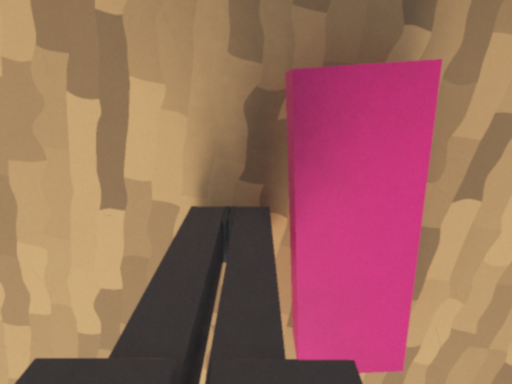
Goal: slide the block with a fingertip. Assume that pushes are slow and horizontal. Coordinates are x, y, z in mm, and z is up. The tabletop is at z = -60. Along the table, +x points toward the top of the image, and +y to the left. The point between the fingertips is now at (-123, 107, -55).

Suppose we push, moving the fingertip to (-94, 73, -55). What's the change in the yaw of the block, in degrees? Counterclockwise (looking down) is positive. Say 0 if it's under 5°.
-25

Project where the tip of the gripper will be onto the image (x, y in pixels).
(322, 151)

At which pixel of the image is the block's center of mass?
(347, 231)

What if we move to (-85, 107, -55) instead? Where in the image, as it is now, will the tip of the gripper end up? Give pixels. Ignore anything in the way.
(228, 125)

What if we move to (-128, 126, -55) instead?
(181, 235)
